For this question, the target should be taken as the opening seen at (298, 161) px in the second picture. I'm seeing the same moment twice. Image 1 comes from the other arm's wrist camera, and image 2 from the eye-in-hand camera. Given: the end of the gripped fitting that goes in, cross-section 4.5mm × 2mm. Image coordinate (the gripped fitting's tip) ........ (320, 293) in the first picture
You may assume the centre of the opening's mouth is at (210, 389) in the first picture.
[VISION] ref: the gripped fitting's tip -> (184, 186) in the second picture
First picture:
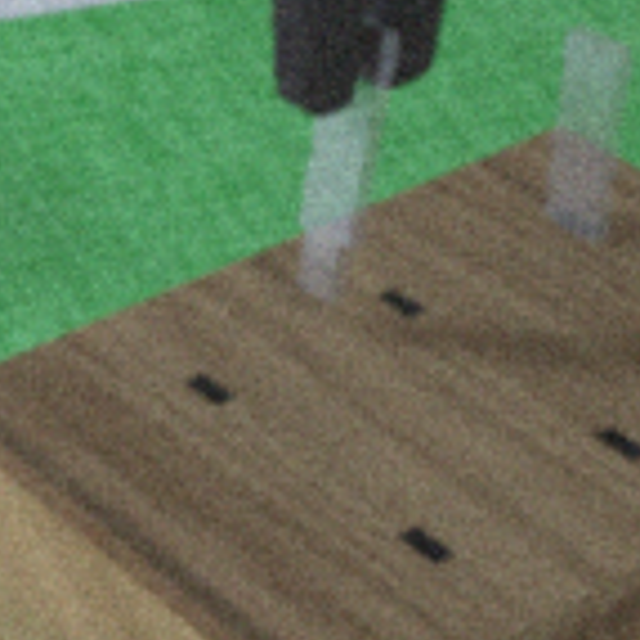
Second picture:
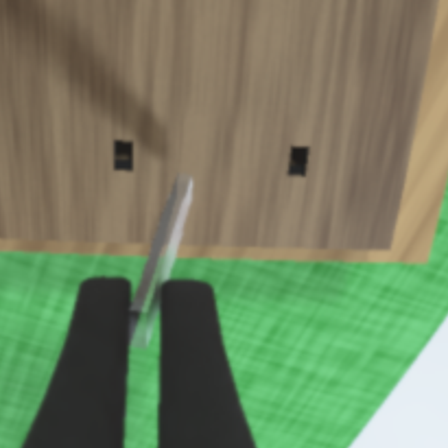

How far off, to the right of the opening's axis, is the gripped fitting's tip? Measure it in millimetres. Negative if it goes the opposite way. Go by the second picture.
-16.2
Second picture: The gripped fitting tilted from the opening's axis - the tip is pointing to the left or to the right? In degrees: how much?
right, 12.4°
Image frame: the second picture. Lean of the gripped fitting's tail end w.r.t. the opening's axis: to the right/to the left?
left
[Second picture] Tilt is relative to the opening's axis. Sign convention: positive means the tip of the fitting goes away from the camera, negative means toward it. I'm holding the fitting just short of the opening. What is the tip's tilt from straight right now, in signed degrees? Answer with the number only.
-2.3
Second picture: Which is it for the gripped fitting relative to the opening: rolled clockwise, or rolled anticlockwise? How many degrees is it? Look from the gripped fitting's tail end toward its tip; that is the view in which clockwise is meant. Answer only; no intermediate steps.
anticlockwise, 0.1°
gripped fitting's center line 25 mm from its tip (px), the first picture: (362, 47)
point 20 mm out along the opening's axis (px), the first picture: (218, 207)
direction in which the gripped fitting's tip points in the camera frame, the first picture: [-0.12, 0.92, 0.36]
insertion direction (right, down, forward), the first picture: [0.01, 0.85, 0.53]
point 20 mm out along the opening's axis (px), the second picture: (315, 250)
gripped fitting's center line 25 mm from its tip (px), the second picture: (143, 314)
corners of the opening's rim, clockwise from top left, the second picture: (291, 145), (309, 146), (305, 176), (287, 176)
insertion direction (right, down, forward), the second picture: [0.06, -0.56, 0.83]
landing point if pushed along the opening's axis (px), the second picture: (184, 173)
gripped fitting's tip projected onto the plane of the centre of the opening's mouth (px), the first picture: (318, 320)
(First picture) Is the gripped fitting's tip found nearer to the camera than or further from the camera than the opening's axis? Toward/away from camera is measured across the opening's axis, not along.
further
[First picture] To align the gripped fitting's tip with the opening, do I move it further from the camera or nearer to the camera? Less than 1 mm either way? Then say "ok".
nearer
